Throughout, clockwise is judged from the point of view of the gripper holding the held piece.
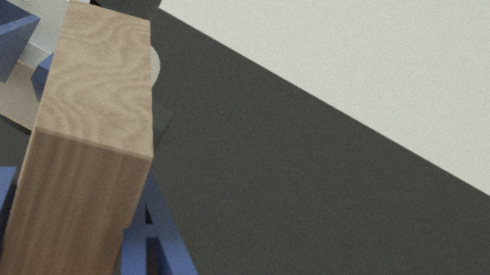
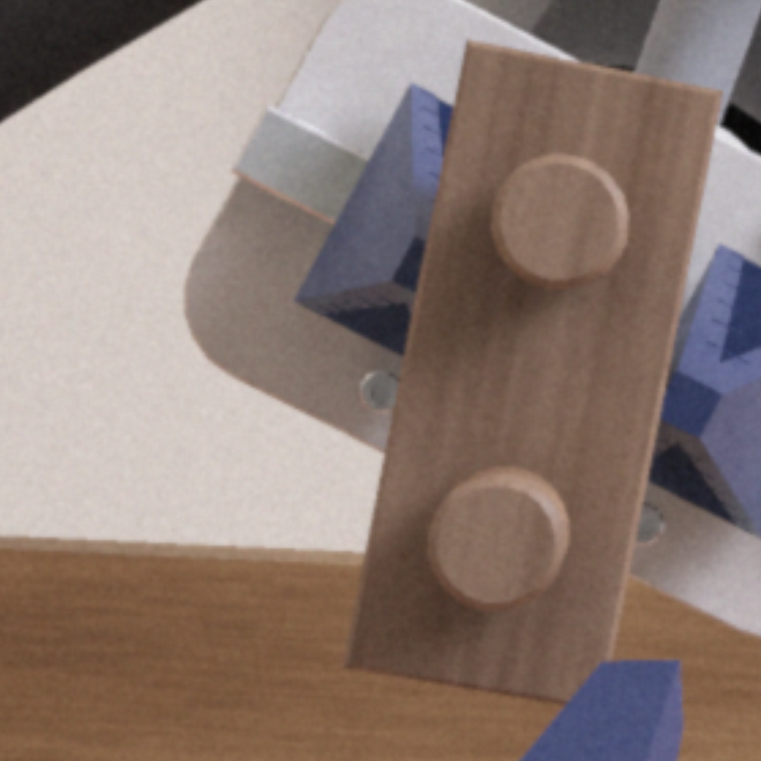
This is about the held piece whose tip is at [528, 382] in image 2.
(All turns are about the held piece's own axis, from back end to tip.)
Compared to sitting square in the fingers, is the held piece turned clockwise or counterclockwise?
clockwise

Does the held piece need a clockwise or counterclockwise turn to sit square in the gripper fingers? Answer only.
counterclockwise

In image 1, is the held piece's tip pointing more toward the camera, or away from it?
away
